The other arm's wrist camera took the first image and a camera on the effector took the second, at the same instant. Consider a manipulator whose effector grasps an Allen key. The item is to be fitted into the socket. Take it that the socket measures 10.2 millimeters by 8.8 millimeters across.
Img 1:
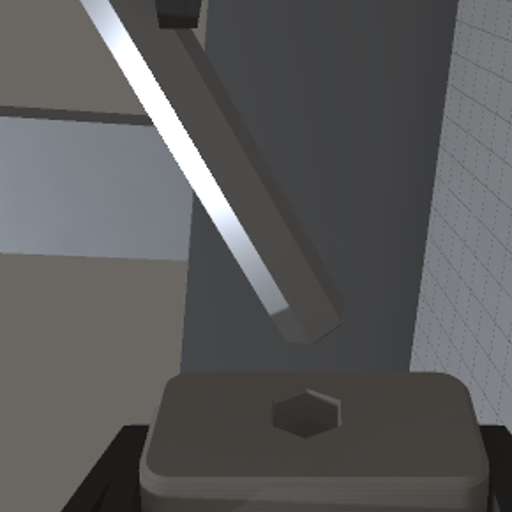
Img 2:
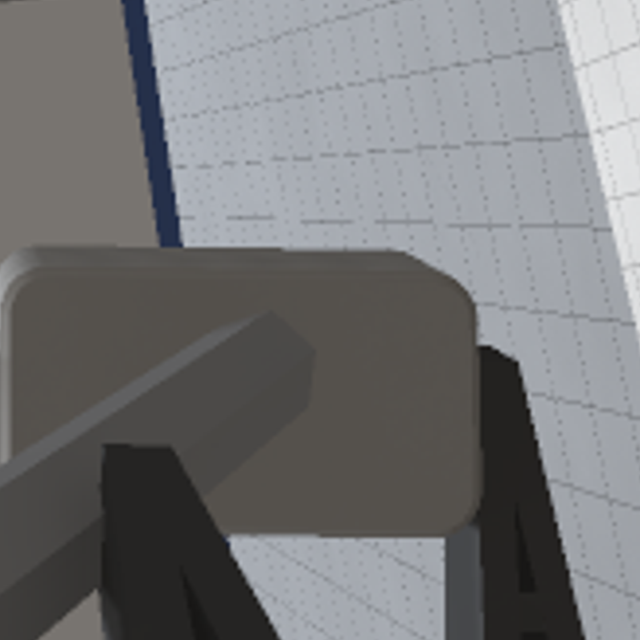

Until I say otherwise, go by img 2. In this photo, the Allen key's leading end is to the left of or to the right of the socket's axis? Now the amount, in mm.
1.6 mm right
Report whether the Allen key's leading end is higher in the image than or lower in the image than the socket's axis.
higher
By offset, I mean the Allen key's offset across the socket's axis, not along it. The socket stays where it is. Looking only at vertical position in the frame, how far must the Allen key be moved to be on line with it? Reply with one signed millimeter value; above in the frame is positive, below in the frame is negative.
-4.0 mm
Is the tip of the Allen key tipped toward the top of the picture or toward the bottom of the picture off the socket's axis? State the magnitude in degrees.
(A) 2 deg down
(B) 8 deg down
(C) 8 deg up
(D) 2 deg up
D
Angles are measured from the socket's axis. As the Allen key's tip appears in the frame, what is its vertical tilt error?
Tip tilted up
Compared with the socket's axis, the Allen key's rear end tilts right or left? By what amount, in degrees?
26 deg left
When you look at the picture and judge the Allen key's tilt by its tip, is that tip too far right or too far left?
The tip is too far right.
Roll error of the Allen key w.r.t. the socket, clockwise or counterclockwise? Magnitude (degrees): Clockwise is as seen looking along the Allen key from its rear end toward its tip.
8 deg clockwise
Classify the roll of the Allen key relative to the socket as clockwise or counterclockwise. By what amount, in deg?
8 deg clockwise
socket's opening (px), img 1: [306, 412]
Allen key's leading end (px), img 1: [317, 324]
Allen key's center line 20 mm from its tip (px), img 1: [250, 208]
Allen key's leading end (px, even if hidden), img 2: [266, 364]
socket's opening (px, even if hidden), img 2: [228, 385]
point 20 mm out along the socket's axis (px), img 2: [265, 433]
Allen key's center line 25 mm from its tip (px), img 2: [171, 434]
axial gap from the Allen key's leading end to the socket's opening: 11.4 mm
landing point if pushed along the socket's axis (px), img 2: [245, 341]
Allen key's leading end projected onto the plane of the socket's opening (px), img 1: [317, 394]
